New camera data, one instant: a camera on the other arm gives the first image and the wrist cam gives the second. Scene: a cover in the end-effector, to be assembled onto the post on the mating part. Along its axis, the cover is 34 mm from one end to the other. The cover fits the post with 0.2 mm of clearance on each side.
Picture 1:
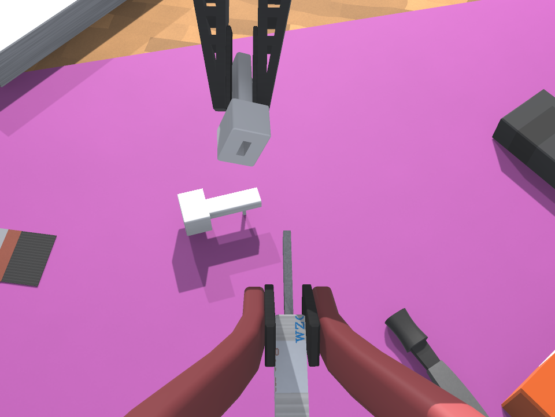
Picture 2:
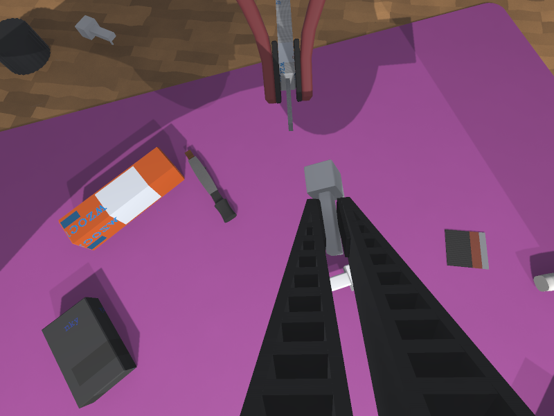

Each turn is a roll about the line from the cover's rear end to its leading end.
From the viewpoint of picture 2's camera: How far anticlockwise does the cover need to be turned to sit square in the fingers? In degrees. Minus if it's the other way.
-20.2
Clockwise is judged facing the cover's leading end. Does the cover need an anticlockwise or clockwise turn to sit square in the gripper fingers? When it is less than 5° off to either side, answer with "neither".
Anticlockwise
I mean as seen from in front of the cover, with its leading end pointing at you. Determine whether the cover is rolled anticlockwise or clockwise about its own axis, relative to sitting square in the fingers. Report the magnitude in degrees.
20.2° clockwise
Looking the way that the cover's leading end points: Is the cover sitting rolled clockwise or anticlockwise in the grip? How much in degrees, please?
20.2° anticlockwise
